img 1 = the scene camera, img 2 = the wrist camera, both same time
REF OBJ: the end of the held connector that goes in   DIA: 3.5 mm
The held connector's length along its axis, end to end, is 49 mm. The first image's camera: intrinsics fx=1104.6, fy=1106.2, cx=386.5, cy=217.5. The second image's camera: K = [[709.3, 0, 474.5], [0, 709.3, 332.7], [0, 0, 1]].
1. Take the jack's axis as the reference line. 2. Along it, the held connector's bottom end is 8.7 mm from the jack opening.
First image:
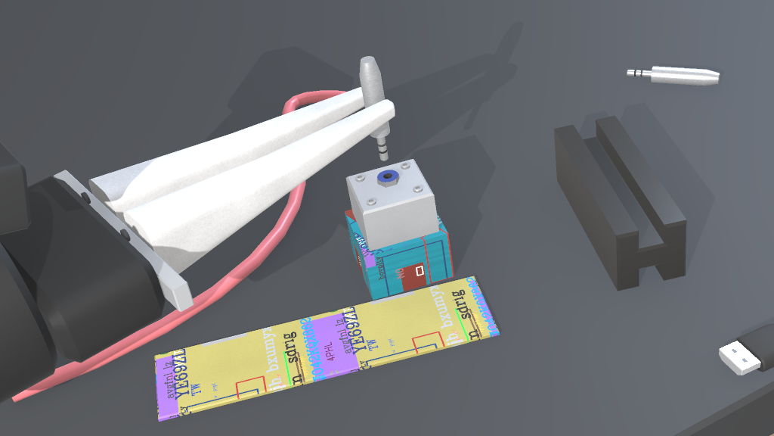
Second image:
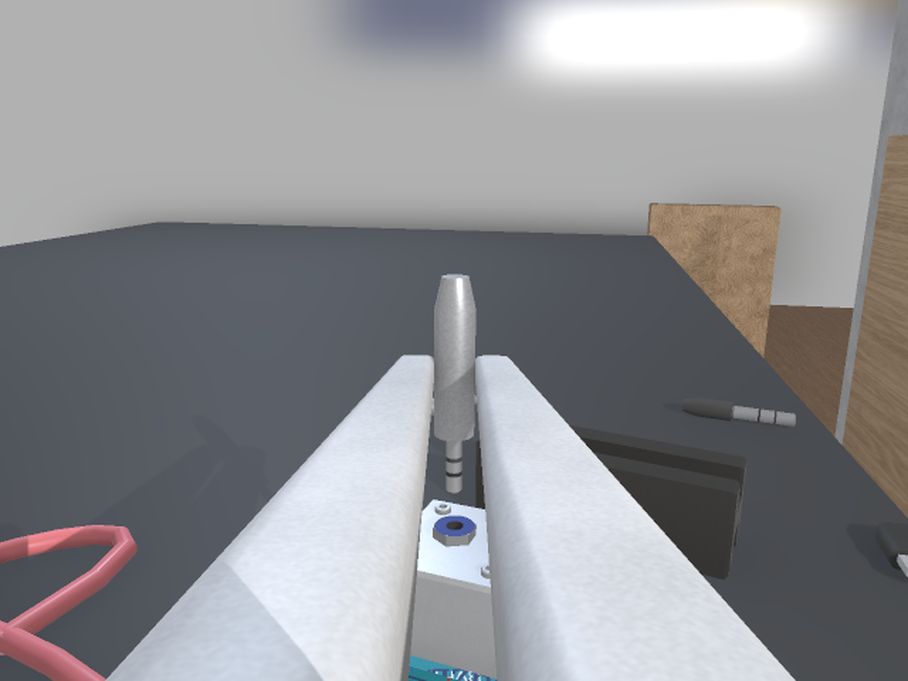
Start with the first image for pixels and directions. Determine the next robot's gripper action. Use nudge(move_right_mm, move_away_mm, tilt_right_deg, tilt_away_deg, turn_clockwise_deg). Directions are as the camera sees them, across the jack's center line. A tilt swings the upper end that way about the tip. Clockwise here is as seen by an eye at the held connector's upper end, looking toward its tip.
nudge(0.2, -0.2, 0, 0, 0)
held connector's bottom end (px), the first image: (384, 159)
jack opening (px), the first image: (387, 176)
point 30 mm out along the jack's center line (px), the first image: (377, 118)
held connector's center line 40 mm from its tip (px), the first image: (370, 79)
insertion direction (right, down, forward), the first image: [0.14, 0.80, 0.59]
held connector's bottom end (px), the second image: (453, 491)
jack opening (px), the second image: (454, 525)
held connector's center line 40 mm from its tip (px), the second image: (455, 319)
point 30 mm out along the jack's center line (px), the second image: (455, 402)
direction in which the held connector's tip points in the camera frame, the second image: [-0.01, 0.97, 0.24]
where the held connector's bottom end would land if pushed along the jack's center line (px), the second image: (453, 525)
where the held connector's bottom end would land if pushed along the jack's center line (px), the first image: (387, 175)
